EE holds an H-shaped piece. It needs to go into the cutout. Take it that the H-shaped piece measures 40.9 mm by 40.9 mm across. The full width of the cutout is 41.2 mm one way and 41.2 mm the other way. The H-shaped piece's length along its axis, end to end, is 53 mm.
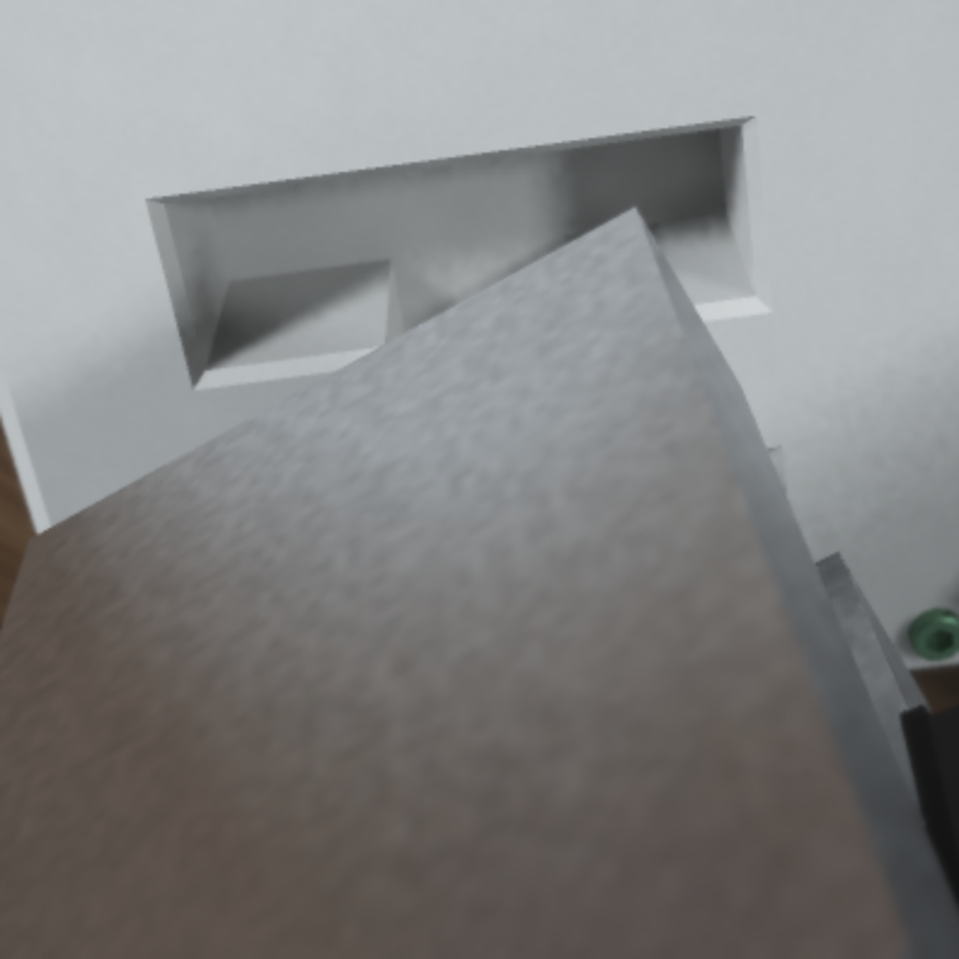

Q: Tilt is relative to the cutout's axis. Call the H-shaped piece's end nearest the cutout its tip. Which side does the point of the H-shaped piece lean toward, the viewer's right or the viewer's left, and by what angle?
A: The viewer's left, 3°
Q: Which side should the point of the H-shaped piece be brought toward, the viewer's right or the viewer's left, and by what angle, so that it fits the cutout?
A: The viewer's right, 3°
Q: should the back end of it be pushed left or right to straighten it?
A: left
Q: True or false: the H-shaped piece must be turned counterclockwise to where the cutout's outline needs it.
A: False
